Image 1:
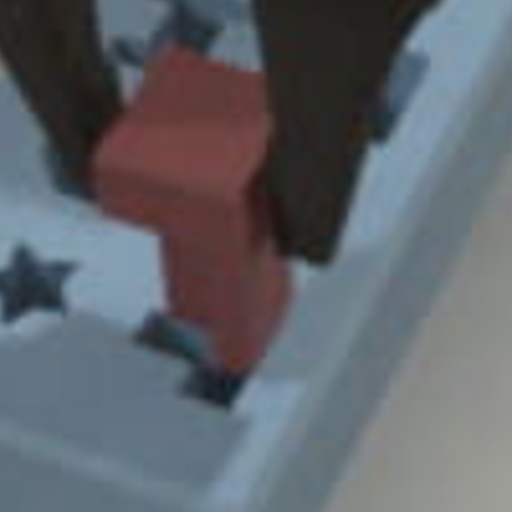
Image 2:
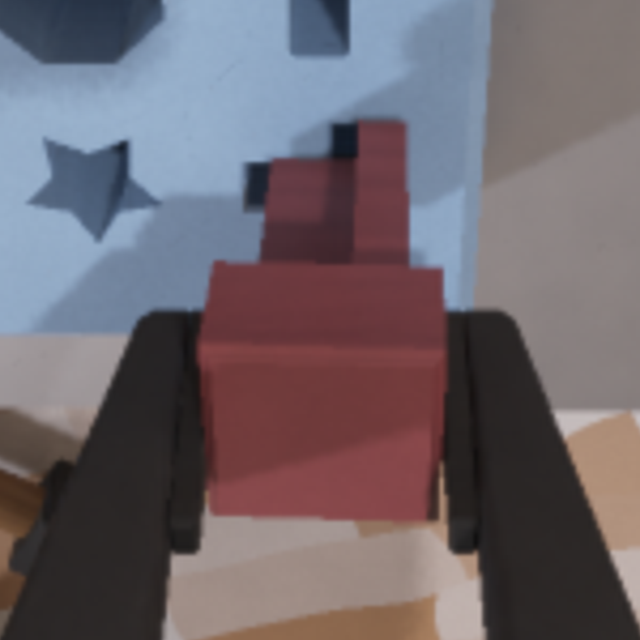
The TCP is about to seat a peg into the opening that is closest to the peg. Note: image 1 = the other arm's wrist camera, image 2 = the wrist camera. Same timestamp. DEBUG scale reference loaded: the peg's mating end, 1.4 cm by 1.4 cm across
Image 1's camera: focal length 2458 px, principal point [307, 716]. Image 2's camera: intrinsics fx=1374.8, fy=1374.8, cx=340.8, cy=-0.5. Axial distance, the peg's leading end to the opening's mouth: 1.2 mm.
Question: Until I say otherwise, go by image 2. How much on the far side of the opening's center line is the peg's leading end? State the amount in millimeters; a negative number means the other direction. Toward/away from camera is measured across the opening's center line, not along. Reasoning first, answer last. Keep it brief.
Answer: Image 2: tip at [339, 171], opening at [320, 187]
Image 1: tip at [223, 324], opening at [199, 343]
Let g be the gap along the axis, d the offset away from image 2's camera, and s the offset to the right in image 2
s ≈ 2.0 mm
In image 2 it looks -1.8 mm out along the axis: 0.6 g + 0.8 d - 0.01 s = -1.8
In image 1 it looks 2.1 mm out along the axis: 0.62 g - 0.68 d - 0.39 s = 2.1
Solving: g = 1.2 mm, d = -3.1 mm
So: -3.1
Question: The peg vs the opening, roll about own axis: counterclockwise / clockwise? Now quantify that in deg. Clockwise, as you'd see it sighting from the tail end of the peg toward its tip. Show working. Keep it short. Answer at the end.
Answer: Across its tip, its midline runs from [279, 170] to [399, 172]
Matched to the opening, that would run from [279, 170] to [399, 172]
So it's rolled about 0°
So: 0°
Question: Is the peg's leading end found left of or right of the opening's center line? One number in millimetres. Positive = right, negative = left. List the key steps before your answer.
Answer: Tip at [339, 171], opening at [320, 187]
Gap along the axis ≈ 1.2 mm
Pushed straight in, it lands at [339, 164]
Its miss has a component of 18.4 px right
Scale that way ≈ 9.35 px/mm
Offset = 18.4 / 9.35 = 2.0 mm
So: 2.0
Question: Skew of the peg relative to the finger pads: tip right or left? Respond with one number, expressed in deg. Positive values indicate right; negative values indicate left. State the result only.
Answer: 2
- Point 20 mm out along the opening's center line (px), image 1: [192, 240]
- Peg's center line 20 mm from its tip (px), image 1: [213, 219]
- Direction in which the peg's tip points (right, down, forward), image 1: [0.03, 0.50, 0.86]
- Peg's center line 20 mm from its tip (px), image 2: [331, 300]
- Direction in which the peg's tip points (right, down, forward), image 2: [0.04, -0.49, 0.87]
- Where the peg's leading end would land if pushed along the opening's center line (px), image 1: [223, 331]
